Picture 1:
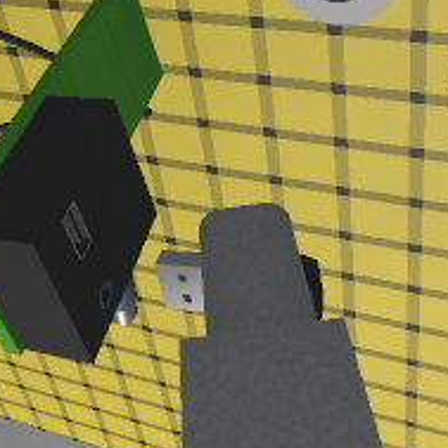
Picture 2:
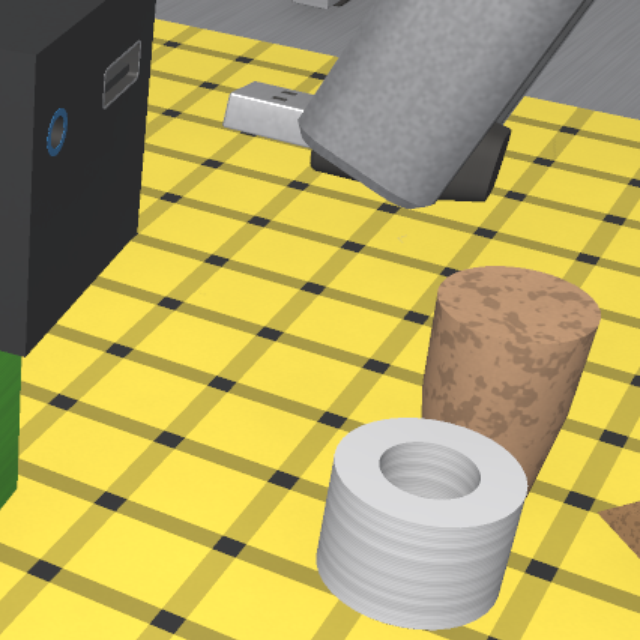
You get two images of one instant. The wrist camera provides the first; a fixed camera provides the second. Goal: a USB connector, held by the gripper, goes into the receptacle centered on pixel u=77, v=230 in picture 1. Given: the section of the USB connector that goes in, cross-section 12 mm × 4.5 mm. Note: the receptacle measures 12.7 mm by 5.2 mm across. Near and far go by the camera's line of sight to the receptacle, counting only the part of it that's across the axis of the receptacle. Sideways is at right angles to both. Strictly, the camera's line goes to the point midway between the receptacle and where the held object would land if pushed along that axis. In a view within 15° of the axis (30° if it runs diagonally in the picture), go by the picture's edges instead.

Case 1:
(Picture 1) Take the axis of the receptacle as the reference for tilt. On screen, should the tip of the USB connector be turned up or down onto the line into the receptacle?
up

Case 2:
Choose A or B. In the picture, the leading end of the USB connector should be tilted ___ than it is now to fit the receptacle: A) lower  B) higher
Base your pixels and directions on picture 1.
B

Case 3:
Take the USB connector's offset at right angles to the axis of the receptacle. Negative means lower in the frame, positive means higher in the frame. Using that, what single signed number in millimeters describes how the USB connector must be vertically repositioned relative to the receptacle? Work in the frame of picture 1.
+7.3 mm

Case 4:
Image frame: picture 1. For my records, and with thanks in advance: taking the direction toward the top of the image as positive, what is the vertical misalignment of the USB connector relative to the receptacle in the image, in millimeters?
-7.3 mm

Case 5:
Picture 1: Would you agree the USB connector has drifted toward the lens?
No

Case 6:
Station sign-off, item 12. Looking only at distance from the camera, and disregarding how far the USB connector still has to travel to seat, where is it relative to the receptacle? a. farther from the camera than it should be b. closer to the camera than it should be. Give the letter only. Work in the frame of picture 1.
a

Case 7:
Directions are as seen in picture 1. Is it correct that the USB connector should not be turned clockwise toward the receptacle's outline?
Yes
